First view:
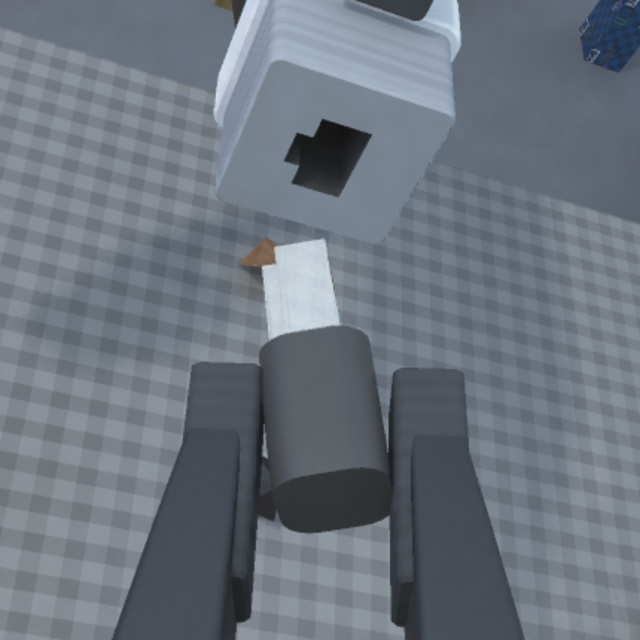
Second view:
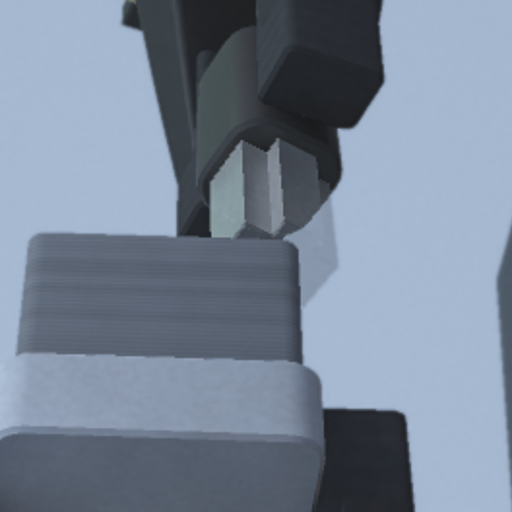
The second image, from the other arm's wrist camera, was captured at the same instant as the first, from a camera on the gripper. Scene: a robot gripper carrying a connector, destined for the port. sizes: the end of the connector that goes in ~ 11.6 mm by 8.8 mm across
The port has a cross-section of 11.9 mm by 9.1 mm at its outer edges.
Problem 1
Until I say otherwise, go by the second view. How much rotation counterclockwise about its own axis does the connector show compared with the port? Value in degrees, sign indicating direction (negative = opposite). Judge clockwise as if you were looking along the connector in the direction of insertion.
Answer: 28
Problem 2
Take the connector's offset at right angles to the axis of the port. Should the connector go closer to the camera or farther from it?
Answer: Closer
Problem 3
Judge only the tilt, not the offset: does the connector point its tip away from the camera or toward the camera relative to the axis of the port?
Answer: Toward
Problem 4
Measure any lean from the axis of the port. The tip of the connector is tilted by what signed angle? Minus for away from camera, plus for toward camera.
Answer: +8°
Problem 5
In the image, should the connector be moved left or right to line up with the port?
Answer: Left
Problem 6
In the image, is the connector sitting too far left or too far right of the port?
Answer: Right
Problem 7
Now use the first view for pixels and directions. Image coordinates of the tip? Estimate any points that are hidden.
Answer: (305, 270)
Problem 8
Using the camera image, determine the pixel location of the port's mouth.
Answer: (330, 159)
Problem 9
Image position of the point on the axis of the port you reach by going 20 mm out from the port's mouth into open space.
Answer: (327, 272)
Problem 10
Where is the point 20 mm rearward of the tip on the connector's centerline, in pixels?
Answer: (321, 393)
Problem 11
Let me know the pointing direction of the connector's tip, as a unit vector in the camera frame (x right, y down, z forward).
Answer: [-0.11, -0.80, 0.59]
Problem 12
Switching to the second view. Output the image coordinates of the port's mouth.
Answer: (160, 321)
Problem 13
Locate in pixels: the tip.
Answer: (275, 267)
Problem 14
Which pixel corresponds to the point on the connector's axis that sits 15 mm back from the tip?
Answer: (269, 182)
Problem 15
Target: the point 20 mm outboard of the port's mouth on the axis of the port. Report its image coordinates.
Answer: (165, 182)
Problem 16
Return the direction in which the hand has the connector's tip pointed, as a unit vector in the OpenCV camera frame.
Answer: [-0.03, 0.71, -0.70]
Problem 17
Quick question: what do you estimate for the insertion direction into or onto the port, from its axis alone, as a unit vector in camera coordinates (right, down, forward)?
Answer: [-0.04, 0.80, -0.60]
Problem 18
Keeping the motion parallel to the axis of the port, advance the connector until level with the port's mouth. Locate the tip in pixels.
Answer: (277, 332)
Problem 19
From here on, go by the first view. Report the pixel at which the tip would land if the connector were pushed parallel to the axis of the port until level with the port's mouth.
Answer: (308, 222)
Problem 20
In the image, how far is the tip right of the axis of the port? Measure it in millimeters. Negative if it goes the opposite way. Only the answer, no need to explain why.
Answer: -2.7
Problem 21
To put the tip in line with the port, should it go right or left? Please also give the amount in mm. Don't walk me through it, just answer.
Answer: Right, 2.7 mm
